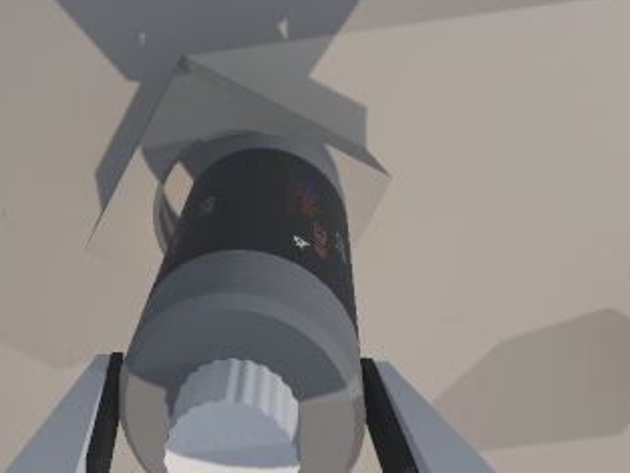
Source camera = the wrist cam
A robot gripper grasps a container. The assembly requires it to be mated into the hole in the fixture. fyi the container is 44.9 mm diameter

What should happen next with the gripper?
Swing the container's tail end 8° to the right and 5° toward the viewer, pivoting on its leading end. Shift the container 8.7 mm to the left and 2.4 mm away from the viewer. Then push it straight in.
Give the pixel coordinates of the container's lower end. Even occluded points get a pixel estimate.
(267, 206)
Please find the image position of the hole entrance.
(238, 215)
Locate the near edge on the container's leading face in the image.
(253, 139)
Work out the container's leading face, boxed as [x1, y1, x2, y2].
[197, 139, 338, 272]
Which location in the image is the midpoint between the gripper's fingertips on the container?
(241, 377)
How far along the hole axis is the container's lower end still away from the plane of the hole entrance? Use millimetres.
4.7 mm
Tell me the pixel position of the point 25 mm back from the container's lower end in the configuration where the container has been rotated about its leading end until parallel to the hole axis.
(274, 233)
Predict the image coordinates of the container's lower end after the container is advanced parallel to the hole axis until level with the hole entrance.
(266, 202)
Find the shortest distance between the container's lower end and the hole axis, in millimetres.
9.0
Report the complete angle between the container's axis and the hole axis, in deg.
10
